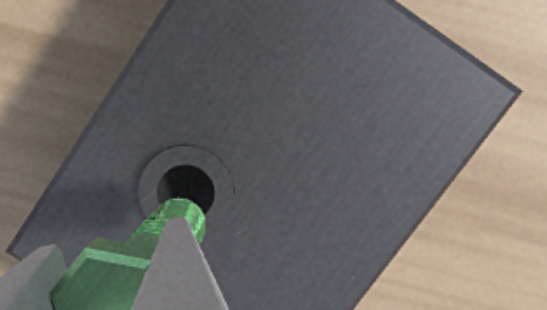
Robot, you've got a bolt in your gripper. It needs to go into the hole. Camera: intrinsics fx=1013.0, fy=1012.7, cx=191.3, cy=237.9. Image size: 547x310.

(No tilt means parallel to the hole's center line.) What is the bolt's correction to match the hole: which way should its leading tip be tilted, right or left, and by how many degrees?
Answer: Left, 6 degrees

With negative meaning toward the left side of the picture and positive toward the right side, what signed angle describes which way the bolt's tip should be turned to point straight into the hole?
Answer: -6°

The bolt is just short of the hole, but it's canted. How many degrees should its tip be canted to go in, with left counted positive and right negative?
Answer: +6°

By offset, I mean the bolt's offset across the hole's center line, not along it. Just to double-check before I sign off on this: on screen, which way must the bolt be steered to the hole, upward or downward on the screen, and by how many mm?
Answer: Upward, 1 mm

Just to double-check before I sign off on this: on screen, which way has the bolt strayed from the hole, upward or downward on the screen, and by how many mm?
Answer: Downward, 1 mm

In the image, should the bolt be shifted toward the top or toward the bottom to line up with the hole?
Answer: Toward the top
